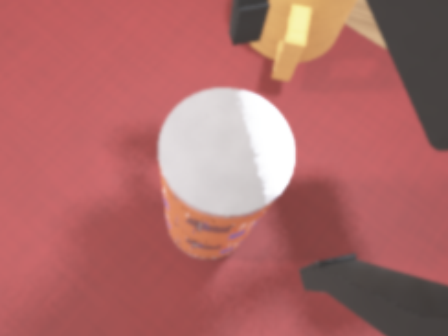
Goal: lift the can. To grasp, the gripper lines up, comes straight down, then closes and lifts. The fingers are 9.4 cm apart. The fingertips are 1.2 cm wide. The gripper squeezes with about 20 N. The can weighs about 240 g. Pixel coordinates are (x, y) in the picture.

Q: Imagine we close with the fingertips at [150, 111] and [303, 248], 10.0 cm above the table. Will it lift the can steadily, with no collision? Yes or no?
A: Yes
